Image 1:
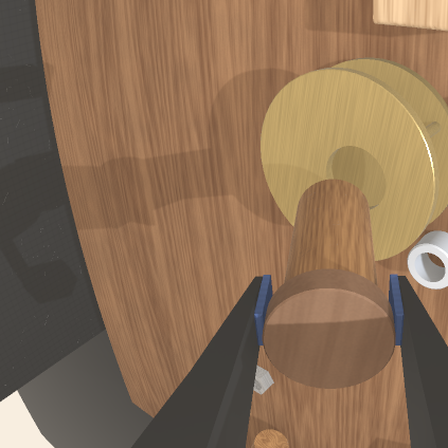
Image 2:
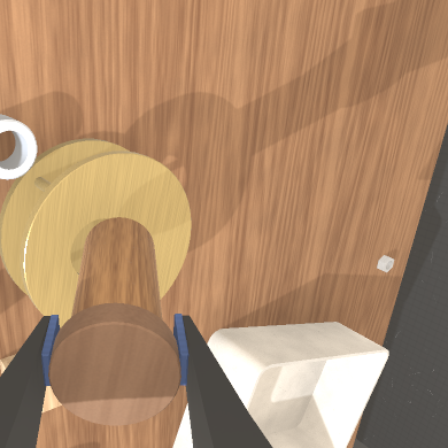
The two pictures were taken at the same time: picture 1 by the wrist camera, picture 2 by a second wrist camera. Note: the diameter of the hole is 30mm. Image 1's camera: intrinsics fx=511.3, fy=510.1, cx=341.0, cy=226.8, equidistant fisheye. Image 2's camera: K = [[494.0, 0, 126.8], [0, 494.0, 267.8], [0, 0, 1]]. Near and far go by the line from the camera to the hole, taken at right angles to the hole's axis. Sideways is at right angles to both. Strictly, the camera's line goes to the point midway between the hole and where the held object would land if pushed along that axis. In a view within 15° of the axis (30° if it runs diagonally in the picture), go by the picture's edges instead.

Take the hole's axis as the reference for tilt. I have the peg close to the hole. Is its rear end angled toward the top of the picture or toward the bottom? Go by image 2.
Bottom
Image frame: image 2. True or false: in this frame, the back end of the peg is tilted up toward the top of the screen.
False
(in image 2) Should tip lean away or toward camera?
toward
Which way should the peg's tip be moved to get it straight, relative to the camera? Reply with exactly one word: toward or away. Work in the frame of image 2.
toward
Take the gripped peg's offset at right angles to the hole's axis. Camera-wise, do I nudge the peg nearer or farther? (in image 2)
farther
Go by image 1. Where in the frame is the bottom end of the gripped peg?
[333, 212]
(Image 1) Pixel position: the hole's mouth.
[355, 179]
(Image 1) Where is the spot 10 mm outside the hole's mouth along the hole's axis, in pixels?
[342, 187]
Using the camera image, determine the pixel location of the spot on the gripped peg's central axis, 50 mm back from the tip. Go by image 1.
[330, 281]
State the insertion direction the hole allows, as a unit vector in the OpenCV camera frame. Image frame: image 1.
[0.53, -0.41, 0.74]
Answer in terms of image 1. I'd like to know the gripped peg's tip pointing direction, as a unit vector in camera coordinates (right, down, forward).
[0.00, -0.47, 0.88]
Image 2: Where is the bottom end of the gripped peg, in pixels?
[119, 249]
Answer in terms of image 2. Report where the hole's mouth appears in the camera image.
[100, 249]
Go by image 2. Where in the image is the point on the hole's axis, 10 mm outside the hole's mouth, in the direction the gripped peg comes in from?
[111, 257]
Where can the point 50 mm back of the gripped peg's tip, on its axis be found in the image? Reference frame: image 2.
[117, 316]
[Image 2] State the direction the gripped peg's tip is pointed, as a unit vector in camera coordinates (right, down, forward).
[0.00, -0.47, 0.88]
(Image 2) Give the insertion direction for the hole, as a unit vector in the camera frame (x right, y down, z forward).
[-0.52, -0.39, 0.76]
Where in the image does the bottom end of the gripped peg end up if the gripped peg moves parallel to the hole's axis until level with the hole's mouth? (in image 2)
[97, 234]
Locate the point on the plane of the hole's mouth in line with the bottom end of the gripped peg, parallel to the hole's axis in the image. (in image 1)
[356, 195]
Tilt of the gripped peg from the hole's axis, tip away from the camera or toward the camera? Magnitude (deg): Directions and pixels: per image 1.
Away, 25.2°
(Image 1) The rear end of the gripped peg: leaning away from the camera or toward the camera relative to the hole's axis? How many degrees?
Toward, 25.2°
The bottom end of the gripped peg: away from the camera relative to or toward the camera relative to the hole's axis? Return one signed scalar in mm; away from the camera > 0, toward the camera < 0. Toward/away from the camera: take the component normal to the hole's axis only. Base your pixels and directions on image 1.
+4.4
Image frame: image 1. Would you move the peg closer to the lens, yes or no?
Yes
